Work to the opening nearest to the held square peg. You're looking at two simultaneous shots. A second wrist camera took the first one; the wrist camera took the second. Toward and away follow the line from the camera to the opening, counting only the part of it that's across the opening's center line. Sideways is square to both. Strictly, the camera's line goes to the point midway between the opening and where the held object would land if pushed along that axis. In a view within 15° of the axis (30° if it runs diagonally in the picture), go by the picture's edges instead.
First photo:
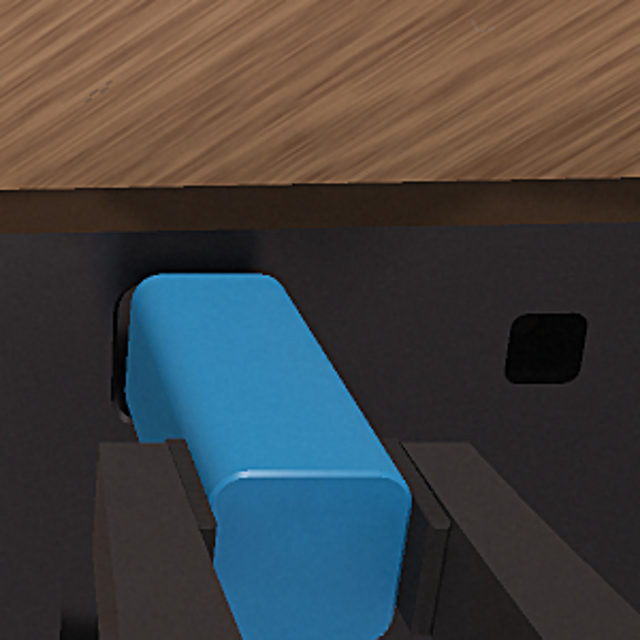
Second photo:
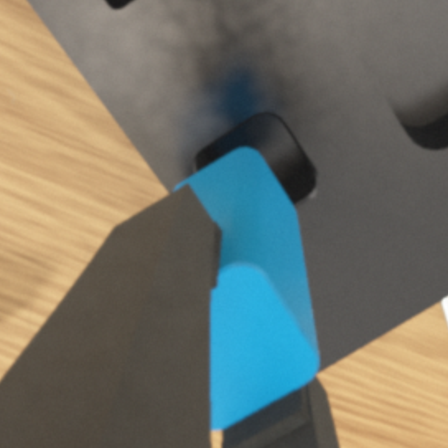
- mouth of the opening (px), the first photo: (192, 354)
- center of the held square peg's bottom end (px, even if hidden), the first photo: (203, 345)
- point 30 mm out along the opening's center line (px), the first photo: (222, 447)
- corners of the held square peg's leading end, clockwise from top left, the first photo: (135, 276), (284, 276), (269, 412), (126, 412)
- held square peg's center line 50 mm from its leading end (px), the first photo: (286, 528)
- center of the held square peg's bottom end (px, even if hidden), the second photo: (235, 207)
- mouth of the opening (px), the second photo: (256, 174)
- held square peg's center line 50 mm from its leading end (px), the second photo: (228, 324)
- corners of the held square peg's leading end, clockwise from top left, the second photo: (168, 192), (250, 142), (301, 222), (219, 269)
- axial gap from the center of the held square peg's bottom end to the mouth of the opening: 11 mm
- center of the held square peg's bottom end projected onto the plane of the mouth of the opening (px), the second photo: (234, 188)
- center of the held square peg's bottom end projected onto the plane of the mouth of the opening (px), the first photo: (193, 316)

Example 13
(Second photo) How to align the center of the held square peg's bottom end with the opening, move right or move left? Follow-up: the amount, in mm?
right, 5 mm

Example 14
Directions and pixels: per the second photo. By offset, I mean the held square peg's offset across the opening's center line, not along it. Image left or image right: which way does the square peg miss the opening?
Image left

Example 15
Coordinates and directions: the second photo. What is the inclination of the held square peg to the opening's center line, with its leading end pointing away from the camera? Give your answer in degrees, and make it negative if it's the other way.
1.9

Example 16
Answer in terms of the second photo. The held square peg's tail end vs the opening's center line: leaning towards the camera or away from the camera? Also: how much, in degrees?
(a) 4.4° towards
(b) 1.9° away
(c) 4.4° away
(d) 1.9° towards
d

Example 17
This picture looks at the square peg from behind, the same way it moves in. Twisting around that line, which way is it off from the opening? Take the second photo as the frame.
Clockwise.

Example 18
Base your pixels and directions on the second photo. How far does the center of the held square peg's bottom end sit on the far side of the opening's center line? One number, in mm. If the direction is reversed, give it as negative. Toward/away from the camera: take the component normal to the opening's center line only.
3

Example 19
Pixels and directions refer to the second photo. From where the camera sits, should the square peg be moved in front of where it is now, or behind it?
in front
